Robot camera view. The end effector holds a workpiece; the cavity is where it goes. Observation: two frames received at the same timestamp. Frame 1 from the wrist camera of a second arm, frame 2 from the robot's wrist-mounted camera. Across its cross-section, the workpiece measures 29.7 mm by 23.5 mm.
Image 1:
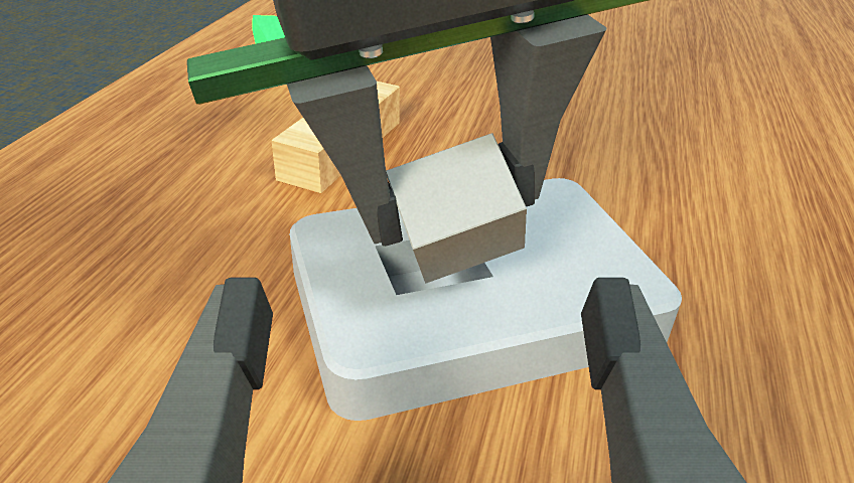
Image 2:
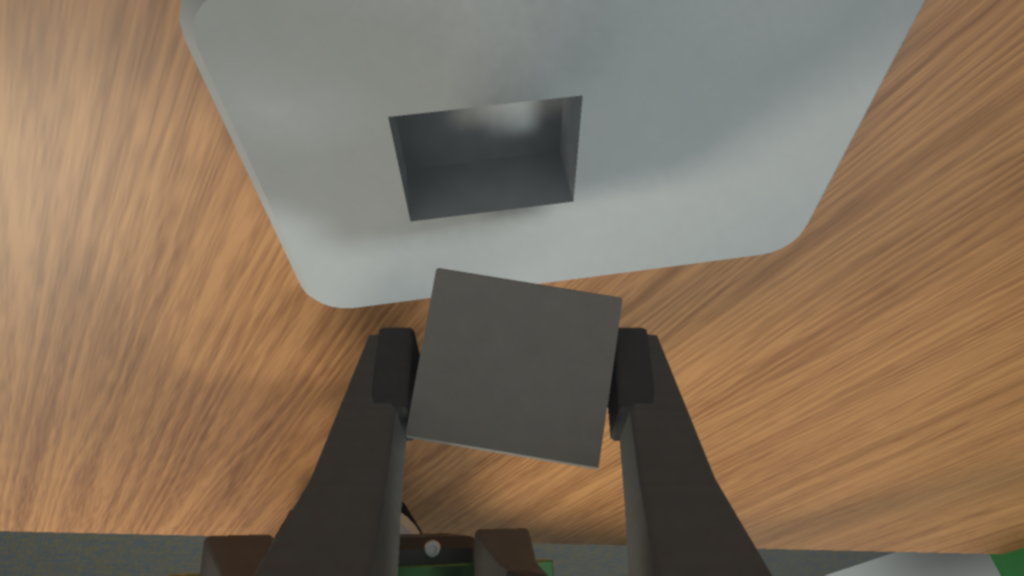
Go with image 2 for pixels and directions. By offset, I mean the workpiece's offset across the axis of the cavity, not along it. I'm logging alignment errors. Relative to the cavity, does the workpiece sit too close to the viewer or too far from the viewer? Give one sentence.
It sits too far from the viewer.

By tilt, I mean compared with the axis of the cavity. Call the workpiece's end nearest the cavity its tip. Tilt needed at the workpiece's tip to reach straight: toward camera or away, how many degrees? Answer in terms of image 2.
Away, 26°

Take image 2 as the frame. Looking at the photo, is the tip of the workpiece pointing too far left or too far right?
It's pointing too far right.

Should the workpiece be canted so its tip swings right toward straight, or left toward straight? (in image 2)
Left

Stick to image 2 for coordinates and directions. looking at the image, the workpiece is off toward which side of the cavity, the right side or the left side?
the right side

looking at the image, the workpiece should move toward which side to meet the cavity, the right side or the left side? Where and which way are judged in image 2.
the left side
